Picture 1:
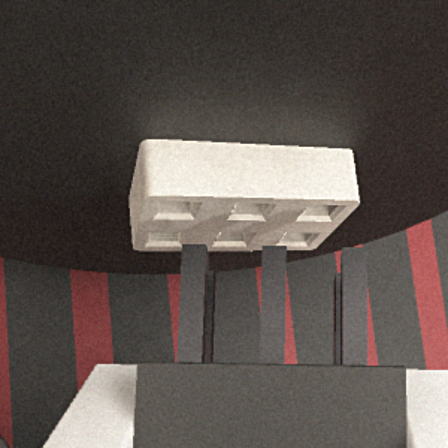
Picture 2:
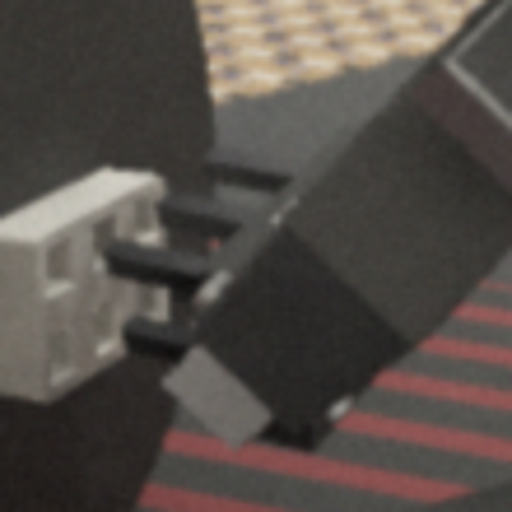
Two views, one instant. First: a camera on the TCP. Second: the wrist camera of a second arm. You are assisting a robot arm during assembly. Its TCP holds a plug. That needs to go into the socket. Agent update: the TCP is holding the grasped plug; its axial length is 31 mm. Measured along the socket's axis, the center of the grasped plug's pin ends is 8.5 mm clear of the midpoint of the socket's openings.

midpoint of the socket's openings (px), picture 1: [242, 226]
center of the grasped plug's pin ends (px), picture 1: [274, 263]
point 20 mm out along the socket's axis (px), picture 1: [255, 342]
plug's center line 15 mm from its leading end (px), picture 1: [272, 355]
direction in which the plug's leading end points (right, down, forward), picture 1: [0.02, -0.99, 0.16]
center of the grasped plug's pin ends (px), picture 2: [171, 246]
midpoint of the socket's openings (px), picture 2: [106, 285]
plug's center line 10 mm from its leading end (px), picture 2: [234, 260]
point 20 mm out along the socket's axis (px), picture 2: [240, 304]
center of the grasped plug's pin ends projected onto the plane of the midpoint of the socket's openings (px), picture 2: [116, 239]
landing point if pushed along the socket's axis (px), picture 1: [268, 213]

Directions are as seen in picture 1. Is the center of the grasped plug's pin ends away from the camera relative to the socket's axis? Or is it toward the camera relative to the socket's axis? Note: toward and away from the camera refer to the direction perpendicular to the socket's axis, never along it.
toward

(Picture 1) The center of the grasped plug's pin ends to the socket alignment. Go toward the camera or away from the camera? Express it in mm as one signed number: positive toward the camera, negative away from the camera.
-4.4

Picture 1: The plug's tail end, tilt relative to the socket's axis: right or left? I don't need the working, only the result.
left

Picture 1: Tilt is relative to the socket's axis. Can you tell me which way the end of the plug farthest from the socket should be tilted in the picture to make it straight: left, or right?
Right

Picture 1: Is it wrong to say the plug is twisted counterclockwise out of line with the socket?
No

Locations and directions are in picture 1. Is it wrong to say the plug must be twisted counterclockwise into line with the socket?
Yes

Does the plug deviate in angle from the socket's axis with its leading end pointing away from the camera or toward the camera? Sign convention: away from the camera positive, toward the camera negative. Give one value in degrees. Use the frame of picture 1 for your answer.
+1

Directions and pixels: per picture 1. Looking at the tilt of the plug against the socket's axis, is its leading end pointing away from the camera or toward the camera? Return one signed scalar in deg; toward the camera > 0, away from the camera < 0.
-1
